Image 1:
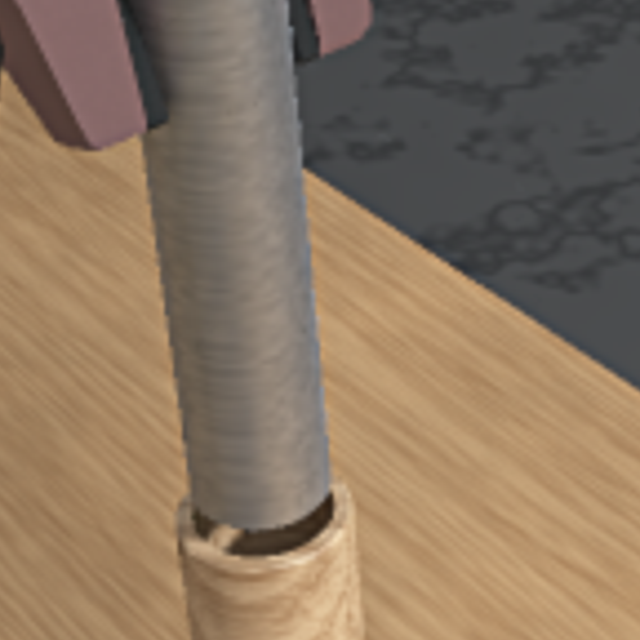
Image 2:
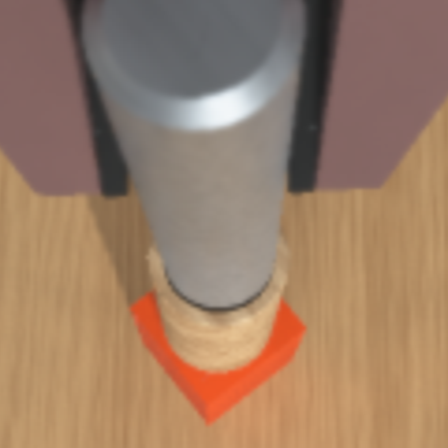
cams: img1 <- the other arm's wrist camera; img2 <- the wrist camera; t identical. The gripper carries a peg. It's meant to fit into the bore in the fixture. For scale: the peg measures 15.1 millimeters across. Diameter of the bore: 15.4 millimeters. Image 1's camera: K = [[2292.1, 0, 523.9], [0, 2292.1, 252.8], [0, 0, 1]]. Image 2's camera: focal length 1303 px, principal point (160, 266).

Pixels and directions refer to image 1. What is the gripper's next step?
Tilt the peg's rear end 2° away from the camera, pivoting on its tip. Then push it straight in.

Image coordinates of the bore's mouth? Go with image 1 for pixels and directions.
(263, 510)

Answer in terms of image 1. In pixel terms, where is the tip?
(262, 493)

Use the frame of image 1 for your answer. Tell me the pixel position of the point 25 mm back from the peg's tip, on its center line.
(240, 307)

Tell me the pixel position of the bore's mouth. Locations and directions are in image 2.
(218, 257)

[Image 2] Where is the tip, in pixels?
(219, 253)

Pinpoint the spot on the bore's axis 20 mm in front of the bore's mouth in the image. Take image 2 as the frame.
(219, 223)

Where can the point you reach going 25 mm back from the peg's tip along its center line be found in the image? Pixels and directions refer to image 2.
(214, 215)

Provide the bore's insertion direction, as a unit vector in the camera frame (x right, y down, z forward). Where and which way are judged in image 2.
[0.04, 0.20, 0.98]

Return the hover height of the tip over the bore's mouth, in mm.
2.3 mm

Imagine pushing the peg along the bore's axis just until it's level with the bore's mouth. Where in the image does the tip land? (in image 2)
(219, 257)

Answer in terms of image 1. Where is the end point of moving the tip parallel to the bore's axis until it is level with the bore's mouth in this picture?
(264, 510)
